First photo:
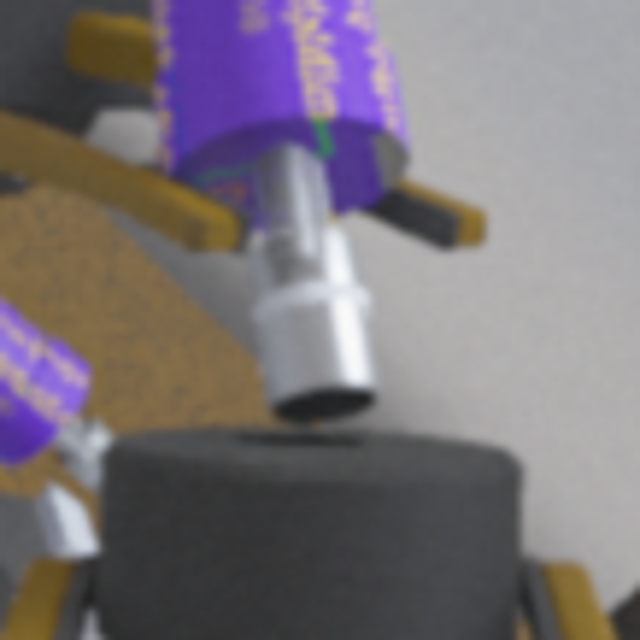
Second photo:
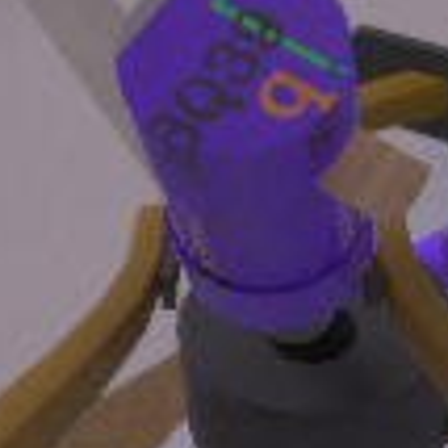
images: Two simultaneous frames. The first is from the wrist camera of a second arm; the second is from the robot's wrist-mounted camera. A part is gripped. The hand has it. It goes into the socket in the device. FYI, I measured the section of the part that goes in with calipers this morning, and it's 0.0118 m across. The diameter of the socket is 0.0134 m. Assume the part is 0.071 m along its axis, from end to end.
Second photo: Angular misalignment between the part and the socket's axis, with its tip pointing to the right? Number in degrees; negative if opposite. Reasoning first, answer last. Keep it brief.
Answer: Tip at (295, 305)
50 mm back along its center line: (256, 145)
If it were straight, that would be at (278, 9)
The difference has a component of 26.7 px to the left
At about 8.31 px/mm, that's 26.7 / 8.31 = 3.2 mm
Its tail end leans asin(3.2 / 50) = 4° that way, so its tip points to the right
Answer: 4
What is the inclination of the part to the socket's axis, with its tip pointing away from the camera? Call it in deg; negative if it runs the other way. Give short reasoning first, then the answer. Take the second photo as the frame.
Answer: If it were straight, the part would be seen about 47° from end-on
It's seen about 22° from end-on
Its tail end leans 47 - 22 = 25° nearer to the camera, so its tip points further from the camera
Answer: 25
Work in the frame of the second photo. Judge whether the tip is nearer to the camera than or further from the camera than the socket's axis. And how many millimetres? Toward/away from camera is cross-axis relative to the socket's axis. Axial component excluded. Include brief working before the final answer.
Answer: The second photo: tip at (295, 305), socket at (312, 330)
The first photo: tip at (325, 405), socket at (297, 440)
Let g be the gap along the axis, d the offset away from the second photo's camera, and s the offset to the right in the second photo
s ≈ -2.3 mm
In the second photo it looks 3.6 mm out along the axis: 0.72 g + 0.69 d + 0.01 s = 3.6
In the first photo it looks 3.6 mm out along the axis: 1.0 g - 0.08 d - 0.05 s = 3.6
Solving: g = 3.6 mm, d = 1.5 mm
Answer: 1.5 mm further
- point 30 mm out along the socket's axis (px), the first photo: (308, 143)
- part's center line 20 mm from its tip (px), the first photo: (297, 229)
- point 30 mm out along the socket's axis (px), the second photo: (304, 165)
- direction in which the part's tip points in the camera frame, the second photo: [0.12, 0.55, 0.83]
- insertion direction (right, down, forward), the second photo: [0.06, 0.86, 0.50]
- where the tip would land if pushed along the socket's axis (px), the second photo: (296, 324)
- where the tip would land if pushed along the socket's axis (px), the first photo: (324, 441)
